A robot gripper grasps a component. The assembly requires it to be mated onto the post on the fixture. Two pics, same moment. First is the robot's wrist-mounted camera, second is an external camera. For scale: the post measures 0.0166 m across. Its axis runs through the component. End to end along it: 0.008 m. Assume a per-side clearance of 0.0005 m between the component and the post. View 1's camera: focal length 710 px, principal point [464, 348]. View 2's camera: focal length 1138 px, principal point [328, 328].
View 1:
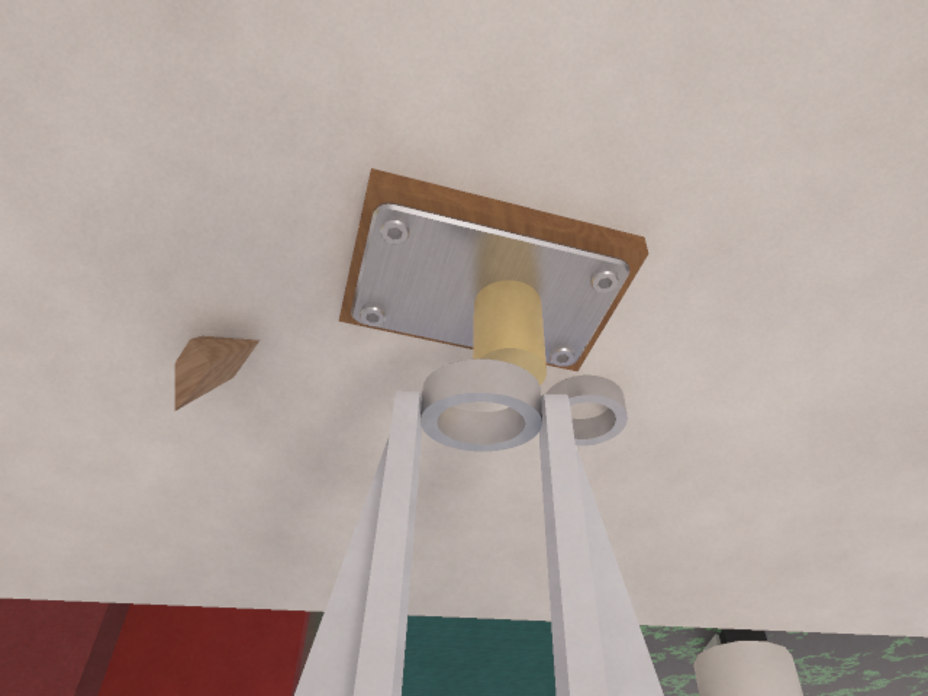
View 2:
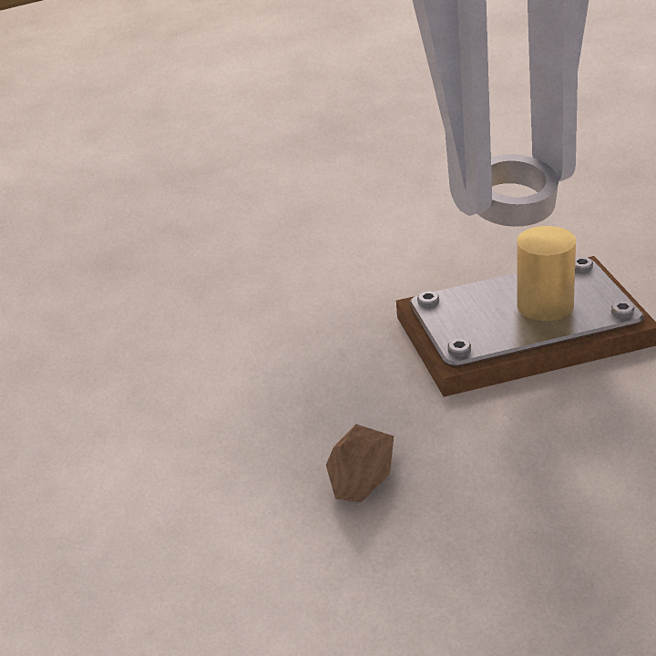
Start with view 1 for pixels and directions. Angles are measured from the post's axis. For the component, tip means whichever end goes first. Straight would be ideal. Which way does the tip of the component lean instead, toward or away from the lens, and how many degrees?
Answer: Toward the lens, 9°

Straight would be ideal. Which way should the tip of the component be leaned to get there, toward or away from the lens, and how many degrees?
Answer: Away from the lens, 9°

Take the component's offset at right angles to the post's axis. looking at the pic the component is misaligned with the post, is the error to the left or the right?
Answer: to the left

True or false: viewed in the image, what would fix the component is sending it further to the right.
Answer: True

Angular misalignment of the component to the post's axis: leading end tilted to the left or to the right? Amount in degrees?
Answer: Right, 1 degree

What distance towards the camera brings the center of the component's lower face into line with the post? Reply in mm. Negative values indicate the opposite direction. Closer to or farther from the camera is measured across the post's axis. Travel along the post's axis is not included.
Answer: -7.9
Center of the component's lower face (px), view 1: [481, 390]
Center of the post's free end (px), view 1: [509, 373]
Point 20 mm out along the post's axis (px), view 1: [511, 446]
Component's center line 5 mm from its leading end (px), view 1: [481, 412]
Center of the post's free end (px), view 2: [546, 240]
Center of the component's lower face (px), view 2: [511, 201]
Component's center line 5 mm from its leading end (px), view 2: [513, 186]
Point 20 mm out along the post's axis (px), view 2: [547, 177]
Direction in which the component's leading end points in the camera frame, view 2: [0.02, 0.74, 0.67]
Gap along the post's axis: 11.6 mm
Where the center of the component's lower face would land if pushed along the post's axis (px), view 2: [511, 237]
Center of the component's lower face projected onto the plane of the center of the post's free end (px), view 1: [481, 349]

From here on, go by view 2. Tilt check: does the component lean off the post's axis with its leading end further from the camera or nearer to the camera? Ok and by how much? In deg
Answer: Further, 7 degrees

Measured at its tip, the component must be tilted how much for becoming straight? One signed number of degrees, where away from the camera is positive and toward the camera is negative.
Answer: -7°
